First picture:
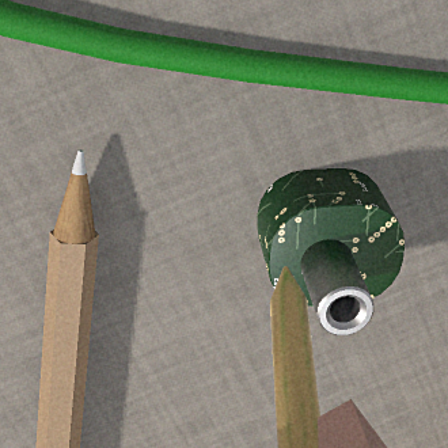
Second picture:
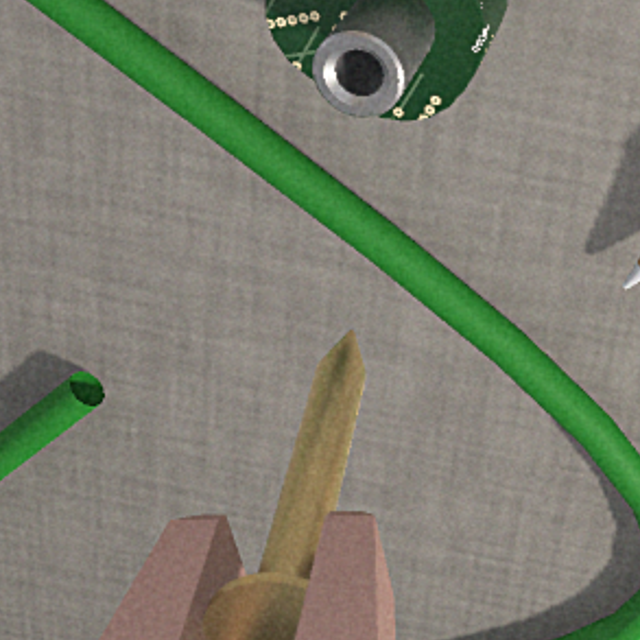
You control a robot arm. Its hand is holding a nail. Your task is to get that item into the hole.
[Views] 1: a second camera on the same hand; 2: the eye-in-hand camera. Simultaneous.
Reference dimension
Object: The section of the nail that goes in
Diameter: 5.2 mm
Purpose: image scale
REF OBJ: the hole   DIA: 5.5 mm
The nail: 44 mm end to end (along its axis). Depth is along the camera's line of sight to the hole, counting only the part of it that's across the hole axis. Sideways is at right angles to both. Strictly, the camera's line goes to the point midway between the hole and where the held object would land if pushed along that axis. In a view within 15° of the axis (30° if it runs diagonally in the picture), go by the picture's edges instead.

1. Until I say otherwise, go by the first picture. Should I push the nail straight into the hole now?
No. Tilt the nail's tail end 8 deg right, pivoting on its tip. Shift the nail 6.7 mm right and 23.0 mm farther from the camera. Then guide it straight in.

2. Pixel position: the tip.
(285,268)

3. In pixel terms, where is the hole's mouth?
(346,312)

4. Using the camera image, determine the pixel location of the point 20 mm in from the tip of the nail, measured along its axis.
(293,366)

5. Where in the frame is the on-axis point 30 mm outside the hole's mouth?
(396,439)

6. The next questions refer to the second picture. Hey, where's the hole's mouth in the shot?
(357,76)

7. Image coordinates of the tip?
(351,332)

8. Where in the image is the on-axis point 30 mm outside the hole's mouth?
(266,201)

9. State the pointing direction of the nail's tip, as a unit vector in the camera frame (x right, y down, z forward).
[-0.04, -0.49, 0.87]

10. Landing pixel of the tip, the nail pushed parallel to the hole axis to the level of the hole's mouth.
(385,265)

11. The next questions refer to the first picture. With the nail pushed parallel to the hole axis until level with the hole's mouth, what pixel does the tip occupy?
(270,218)

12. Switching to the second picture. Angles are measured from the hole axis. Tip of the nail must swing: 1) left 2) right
2

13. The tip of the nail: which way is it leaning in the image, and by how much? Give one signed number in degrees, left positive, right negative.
7°
